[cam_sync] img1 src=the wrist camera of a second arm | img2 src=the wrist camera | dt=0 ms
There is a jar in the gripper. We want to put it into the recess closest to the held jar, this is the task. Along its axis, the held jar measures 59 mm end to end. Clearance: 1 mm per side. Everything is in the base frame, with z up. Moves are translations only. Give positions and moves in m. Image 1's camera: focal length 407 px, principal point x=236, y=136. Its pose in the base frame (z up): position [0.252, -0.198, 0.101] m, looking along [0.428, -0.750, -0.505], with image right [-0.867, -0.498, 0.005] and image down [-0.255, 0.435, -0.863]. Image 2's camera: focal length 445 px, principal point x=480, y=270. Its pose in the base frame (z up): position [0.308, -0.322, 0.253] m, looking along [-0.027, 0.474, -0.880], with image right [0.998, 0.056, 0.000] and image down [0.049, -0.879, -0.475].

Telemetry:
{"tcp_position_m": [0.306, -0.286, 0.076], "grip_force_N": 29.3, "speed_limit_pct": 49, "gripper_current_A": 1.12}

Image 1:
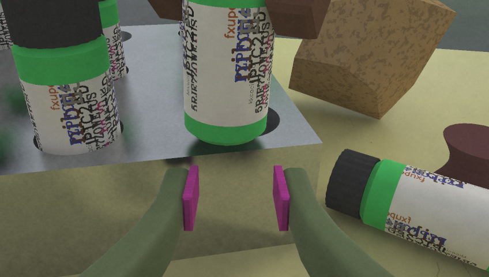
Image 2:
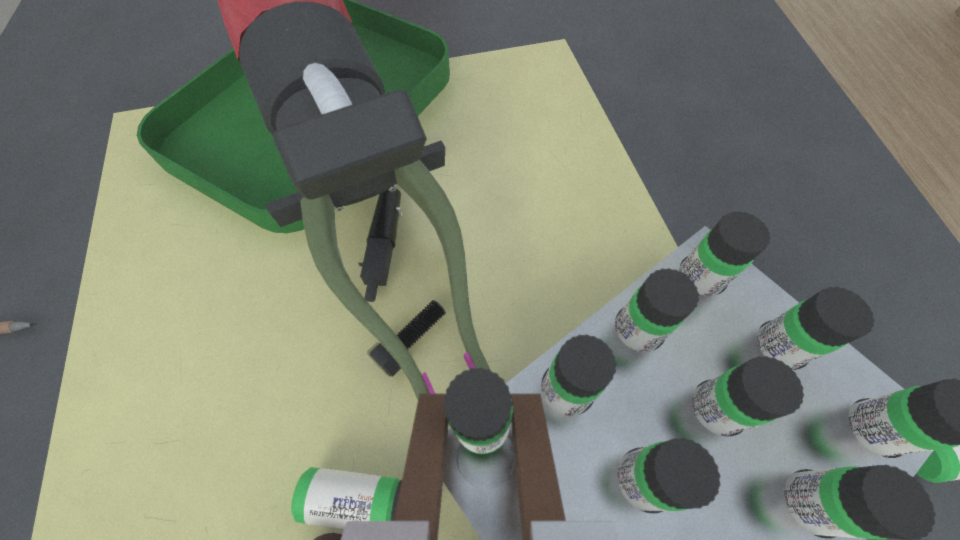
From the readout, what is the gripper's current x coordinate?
0.306 m
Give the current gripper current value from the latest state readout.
1.12 A
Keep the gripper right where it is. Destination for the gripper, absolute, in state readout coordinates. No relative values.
[0.306, -0.286, 0.076]
